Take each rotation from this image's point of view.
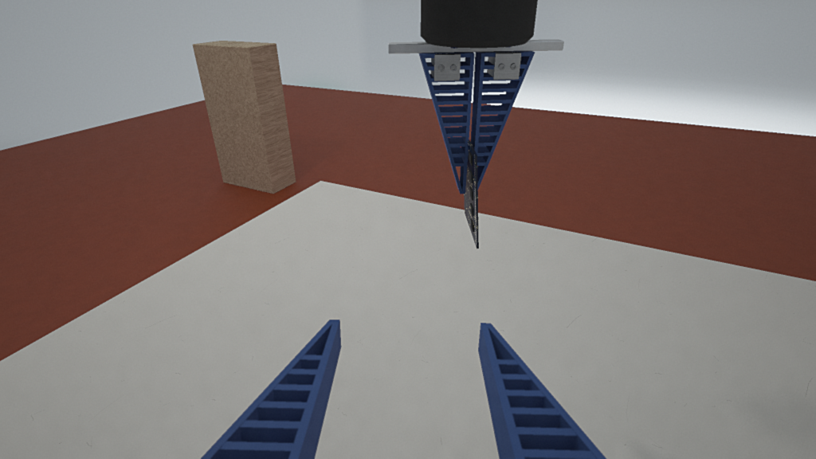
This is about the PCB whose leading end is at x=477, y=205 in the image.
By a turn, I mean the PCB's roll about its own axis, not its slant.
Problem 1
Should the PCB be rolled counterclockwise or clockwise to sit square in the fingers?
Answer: clockwise
